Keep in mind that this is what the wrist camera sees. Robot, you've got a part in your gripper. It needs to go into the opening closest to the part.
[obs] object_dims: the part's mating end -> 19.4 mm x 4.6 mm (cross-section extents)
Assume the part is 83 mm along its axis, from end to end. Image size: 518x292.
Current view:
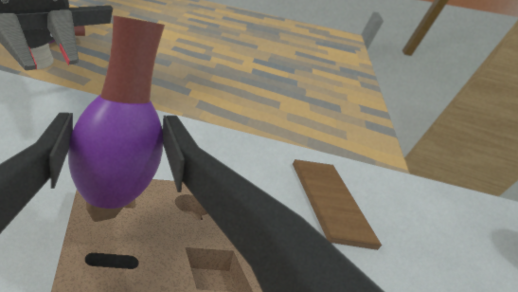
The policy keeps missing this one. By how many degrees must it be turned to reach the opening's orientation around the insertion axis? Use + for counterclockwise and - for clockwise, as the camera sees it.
-31°

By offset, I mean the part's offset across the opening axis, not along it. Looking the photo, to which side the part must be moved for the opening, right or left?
Right

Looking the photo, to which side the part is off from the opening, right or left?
Left

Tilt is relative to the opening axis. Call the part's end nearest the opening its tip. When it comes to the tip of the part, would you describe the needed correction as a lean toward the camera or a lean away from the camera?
Away

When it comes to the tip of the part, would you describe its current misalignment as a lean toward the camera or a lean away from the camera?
Toward

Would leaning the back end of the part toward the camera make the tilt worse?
No

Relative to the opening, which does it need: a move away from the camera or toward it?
toward

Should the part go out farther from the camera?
No

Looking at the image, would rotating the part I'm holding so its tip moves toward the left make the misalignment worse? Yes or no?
Yes

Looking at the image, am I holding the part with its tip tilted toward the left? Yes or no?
Yes

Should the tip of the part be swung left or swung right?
It should be swung right.

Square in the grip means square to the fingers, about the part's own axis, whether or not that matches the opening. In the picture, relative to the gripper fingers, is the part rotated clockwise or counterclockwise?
It's rotated counterclockwise.
